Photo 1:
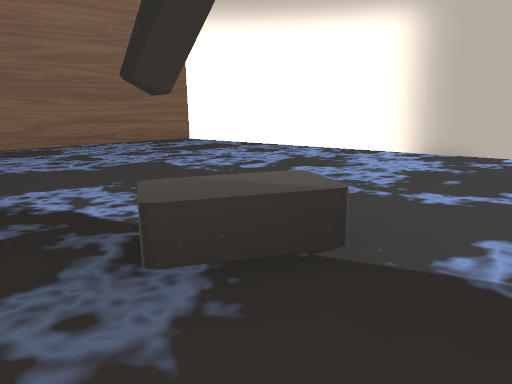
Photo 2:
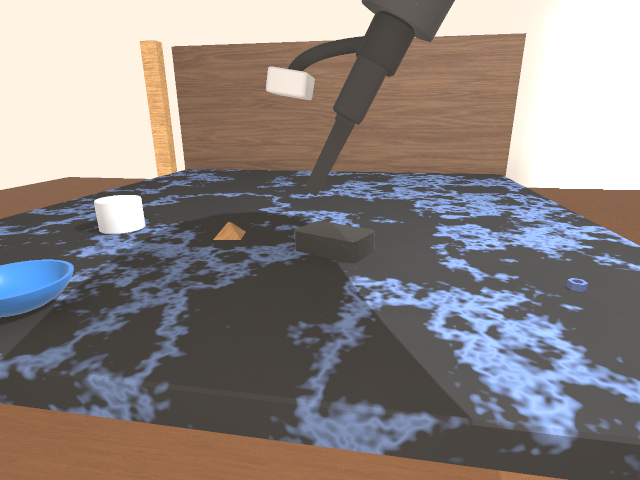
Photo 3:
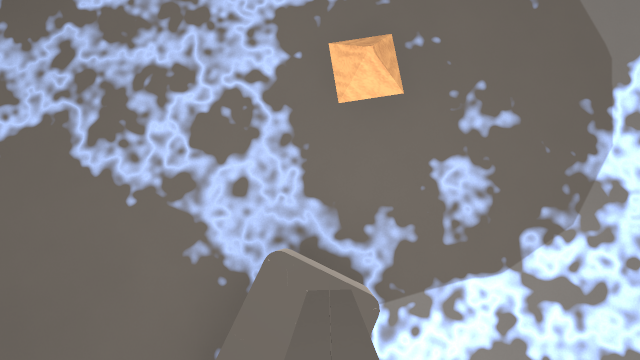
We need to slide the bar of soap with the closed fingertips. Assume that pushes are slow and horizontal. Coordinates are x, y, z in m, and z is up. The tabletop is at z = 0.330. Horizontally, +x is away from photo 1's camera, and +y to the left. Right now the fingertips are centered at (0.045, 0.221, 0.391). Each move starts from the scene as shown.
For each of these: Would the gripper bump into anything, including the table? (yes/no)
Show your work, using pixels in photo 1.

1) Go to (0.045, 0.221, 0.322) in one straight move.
Path of the gripper's tip: (143, 87) to (156, 261)
Height above the table: 0.061 m to -0.008 m
After 0.036 m, a finger hits the bar of soap at (158, 185).
Answer: yes

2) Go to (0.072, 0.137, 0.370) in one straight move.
Path of the gripper's tip: (143, 87) to (350, 133)
Height above the table: 0.061 m to 0.040 m
Nothing is in the way.
Answer: no

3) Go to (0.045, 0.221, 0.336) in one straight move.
Path of the gripper's tip: (143, 87) to (154, 229)
Height above the table: 0.061 m to 0.006 m
After 0.035 m, a finger hits the bar of soap at (158, 185).
Answer: yes
